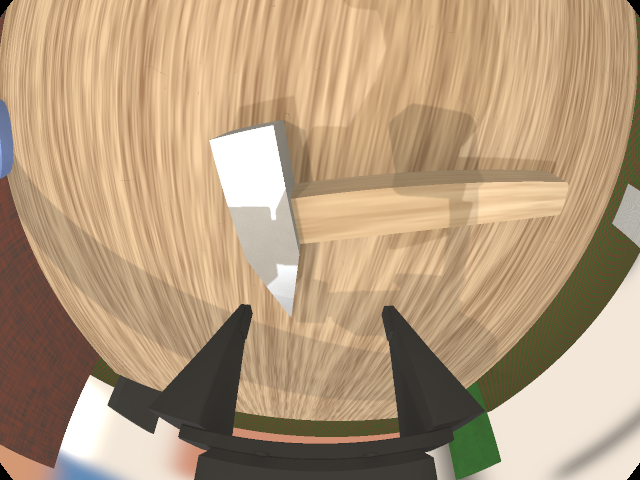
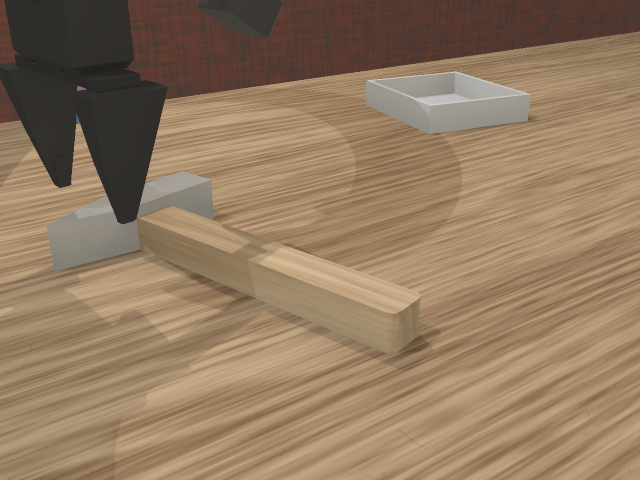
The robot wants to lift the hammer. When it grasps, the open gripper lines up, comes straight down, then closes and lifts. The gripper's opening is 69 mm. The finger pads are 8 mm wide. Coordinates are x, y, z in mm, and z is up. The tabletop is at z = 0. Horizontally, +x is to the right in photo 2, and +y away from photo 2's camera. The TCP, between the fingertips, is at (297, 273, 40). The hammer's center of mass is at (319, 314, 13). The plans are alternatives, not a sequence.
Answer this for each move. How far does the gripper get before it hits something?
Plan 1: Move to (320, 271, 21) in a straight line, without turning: About 20 mm
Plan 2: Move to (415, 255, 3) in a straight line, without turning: About 66 mm
